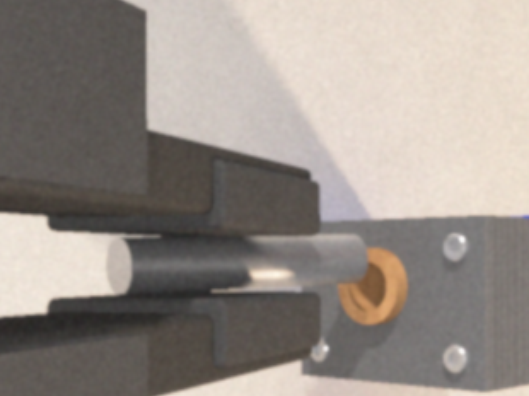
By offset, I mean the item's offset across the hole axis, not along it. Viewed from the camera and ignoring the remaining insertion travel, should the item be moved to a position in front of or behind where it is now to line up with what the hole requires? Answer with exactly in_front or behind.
behind
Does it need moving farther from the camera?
Yes.
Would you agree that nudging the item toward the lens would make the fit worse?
Yes
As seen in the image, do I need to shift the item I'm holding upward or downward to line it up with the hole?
downward
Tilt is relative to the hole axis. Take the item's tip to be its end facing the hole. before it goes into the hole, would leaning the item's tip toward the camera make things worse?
yes
